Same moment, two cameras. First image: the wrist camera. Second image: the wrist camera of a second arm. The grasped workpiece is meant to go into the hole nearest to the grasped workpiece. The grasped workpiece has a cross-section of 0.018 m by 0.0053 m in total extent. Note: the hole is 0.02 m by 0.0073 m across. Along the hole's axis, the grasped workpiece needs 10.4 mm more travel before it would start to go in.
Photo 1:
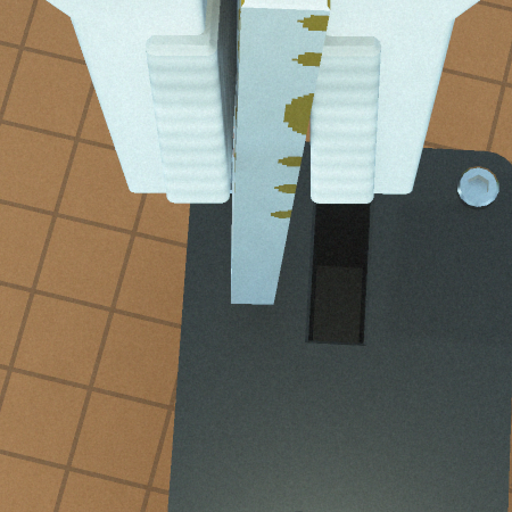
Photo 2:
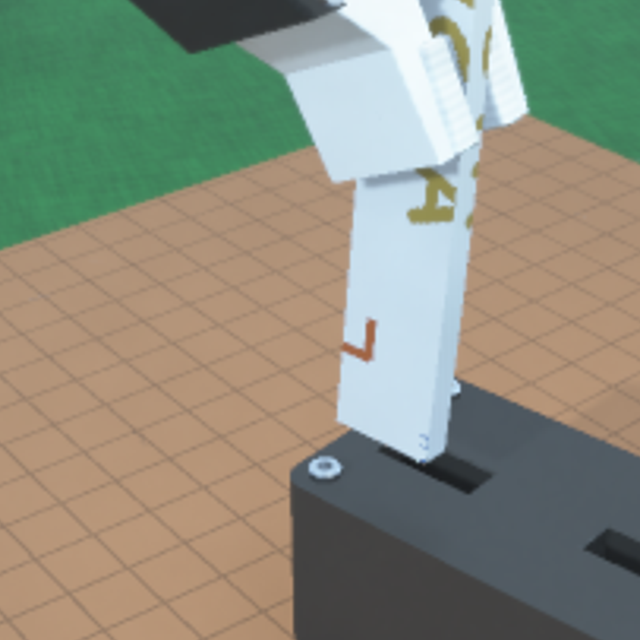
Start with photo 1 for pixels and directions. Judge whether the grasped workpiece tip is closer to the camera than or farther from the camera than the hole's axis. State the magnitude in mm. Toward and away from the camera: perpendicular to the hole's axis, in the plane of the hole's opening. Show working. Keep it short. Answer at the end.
Photo 1: tip at [252, 232], hole at [340, 267]
Photo 2: tip at [389, 436], hole at [434, 460]
Let g be the gap along the axis, d the offset away from photo 1's camera, and s the offset to the right in photo 1
s ≈ -10.9 mm
In photo 1 it looks 3.6 mm out along the axis: 0.28 g + 0.95 d + 0.11 s = 3.6
In photo 2 it looks 3.8 mm out along the axis: 0.82 g + 0.3 d + 0.49 s = 3.8
Solving: g = 10.4 mm, d = 2.0 mm
Answer: 2.0 mm farther
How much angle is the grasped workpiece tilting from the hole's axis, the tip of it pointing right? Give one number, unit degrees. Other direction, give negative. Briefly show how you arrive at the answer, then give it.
Tip at [252, 232]
50 mm back along its center line: [266, 81]
If it were straight, that would be at [224, 52]
The difference has a component of 41.1 px right
At about 11.64 px/mm, that's 41.1 / 11.64 = 3.5 mm
Its top leans asin(3.5 / 50) = 4° that way, so its tip points left
Answer: -4
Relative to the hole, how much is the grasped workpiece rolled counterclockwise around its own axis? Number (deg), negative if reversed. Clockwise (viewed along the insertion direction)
3
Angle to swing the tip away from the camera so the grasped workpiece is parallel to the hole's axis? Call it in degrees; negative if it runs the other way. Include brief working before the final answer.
If it were straight, the grasped workpiece would be seen about 18° from end-on
It's seen about 15° from end-on
Its top leans 18 - 15 = 3° closer to the camera, so its tip points farther from the camera
Answer: -3
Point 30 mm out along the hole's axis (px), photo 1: [344, 189]
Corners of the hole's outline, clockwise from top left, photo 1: [316, 192], [371, 195], [363, 342], [308, 339]
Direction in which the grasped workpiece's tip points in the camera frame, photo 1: [-0.08, 0.11, 0.99]
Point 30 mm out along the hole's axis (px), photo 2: [438, 305]
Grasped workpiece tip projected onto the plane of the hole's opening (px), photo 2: [389, 488]
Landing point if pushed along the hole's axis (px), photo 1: [256, 257]
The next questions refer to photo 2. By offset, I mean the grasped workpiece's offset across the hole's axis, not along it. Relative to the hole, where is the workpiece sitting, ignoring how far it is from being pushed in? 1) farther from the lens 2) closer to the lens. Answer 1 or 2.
2
